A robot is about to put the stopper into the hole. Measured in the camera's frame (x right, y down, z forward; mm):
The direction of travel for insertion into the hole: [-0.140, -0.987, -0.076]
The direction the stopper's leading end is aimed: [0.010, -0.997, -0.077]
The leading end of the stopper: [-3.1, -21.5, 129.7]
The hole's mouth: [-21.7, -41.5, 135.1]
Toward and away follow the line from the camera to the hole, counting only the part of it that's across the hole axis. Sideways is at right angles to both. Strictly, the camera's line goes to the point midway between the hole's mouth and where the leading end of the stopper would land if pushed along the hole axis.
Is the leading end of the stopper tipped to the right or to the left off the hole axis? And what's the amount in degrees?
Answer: 9 degrees right

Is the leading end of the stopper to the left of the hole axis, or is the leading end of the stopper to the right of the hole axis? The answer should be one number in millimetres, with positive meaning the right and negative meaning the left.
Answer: +15

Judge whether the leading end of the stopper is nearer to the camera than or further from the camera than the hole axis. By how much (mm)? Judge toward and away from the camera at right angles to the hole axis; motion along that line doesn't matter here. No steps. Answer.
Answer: 8 mm nearer
